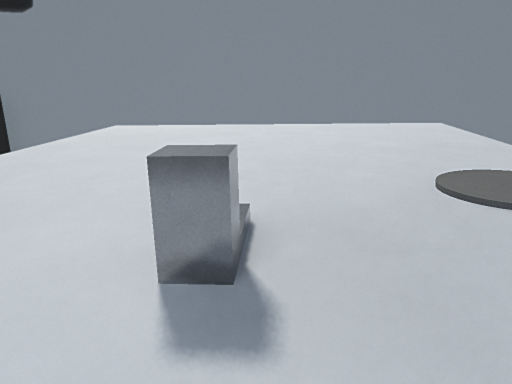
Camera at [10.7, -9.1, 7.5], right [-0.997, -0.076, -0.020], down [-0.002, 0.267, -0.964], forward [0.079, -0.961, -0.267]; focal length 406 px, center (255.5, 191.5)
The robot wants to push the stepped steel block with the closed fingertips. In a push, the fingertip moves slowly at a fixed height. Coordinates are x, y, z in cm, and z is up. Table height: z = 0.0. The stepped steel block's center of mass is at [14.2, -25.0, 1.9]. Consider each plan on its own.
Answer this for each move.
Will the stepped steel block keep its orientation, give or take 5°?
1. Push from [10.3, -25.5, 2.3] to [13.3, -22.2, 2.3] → No.
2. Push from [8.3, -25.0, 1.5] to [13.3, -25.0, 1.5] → Yes.
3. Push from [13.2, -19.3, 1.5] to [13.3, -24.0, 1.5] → No.
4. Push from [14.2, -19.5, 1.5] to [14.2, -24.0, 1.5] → Yes.
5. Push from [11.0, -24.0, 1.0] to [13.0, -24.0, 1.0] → No.
